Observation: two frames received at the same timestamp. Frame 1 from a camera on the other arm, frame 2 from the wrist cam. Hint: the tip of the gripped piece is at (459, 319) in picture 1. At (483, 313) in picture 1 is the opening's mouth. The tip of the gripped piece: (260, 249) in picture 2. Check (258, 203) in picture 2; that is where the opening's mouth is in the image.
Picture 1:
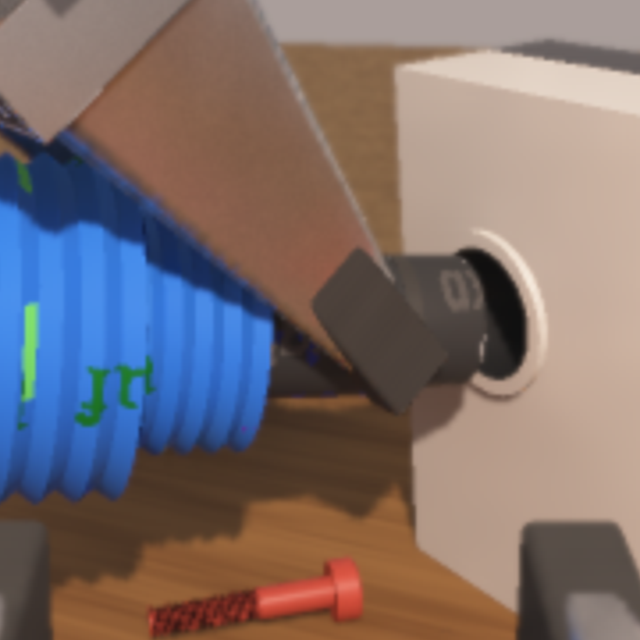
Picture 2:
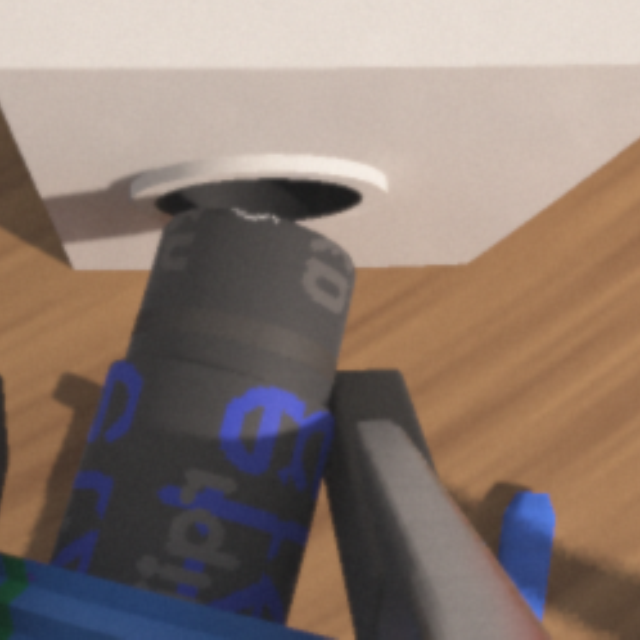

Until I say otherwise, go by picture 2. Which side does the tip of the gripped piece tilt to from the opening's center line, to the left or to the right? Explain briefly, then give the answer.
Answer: Tip at (260, 249)
30 mm back along its center line: (196, 490)
If it were straight, that would be at (264, 500)
The difference has a component of 66.5 px to the left
At about 8.9 px/mm, that's 66.5 / 8.9 = 7.5 mm
Its rear end leans asin(7.5 / 30) = 14° that way, so its tip points to the right
Final answer: Right
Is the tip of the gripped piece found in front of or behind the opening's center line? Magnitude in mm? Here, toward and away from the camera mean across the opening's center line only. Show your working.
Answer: Picture 2: tip at (260, 249), opening at (258, 203)
Picture 1: tip at (459, 319), opening at (483, 313)
Let g be the gap along the axis, d the offset away from picture 2's camera, and s the offset to the right in picture 2
s ≈ 0.1 mm
In picture 2 it looks 5.5 mm out along the axis: 0.98 g + 0.22 d = 5.5
In picture 1 it looks -0.1 mm across the axis (down is positive): 0.93 d + 0.35 s = -0.1
Solving: g = 5.6 mm, d = -0.1 mm
Final answer: 0.1 mm in front
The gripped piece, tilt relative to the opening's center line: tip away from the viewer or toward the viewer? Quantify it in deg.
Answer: 10 degrees away
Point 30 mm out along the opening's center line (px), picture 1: (351, 352)
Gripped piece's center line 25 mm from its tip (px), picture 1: (332, 321)
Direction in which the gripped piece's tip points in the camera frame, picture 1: [0.95, 0.05, 0.30]
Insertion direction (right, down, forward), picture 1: [0.84, -0.13, 0.52]
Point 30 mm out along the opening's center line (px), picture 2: (263, 452)
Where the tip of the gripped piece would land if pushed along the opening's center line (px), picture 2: (259, 202)
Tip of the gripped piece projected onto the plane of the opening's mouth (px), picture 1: (483, 312)
